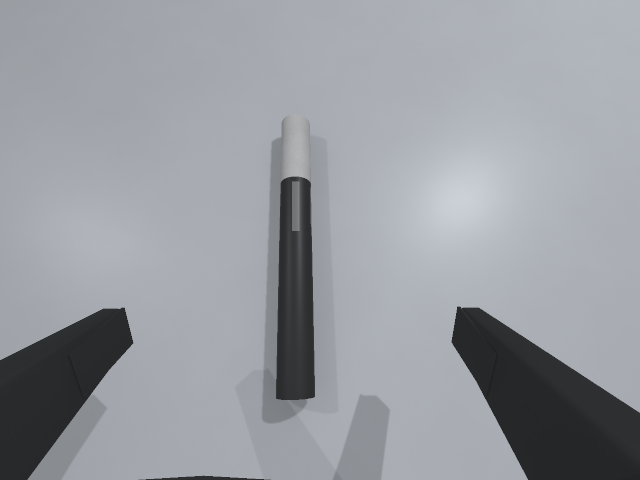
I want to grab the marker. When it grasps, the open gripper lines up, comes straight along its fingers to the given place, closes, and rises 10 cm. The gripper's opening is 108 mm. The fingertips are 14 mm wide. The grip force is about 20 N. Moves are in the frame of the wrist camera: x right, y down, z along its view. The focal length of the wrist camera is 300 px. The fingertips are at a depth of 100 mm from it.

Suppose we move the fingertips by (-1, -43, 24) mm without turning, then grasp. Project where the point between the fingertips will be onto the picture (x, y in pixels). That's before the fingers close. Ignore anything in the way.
(294, 204)

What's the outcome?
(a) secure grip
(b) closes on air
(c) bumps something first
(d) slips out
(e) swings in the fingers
b
